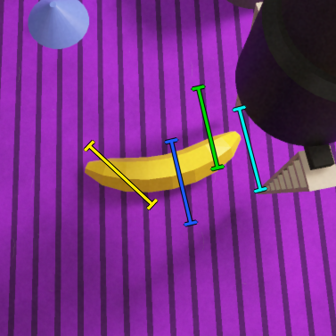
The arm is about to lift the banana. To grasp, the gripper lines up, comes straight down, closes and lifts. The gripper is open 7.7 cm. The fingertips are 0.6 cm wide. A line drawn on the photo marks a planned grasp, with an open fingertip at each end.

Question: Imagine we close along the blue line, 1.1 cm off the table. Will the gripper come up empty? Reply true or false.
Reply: false
